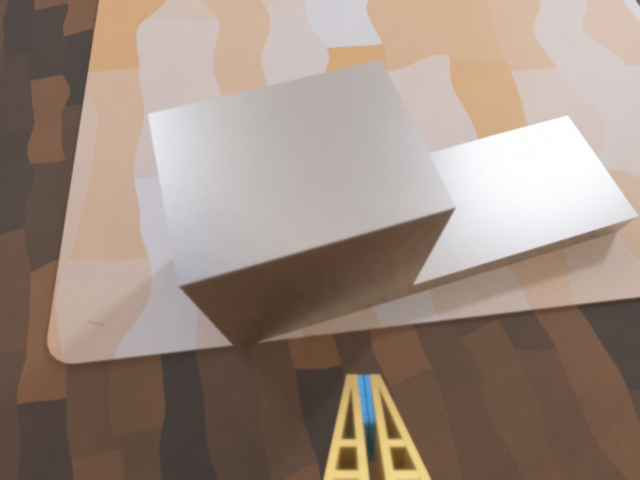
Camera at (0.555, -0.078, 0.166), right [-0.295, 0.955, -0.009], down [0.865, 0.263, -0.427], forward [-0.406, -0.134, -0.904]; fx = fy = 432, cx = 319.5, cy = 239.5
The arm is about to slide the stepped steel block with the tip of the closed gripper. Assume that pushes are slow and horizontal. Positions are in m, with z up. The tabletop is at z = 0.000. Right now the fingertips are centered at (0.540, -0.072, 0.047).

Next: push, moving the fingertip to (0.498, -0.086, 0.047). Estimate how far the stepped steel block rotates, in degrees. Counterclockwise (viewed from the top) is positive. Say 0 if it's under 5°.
0

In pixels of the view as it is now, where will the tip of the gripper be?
(354, 238)

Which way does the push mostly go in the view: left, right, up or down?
up

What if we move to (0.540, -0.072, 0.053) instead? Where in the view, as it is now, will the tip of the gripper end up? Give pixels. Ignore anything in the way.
(362, 389)

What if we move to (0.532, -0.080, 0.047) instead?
(340, 353)

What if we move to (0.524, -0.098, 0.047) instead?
(289, 305)

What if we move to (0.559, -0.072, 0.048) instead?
(342, 472)
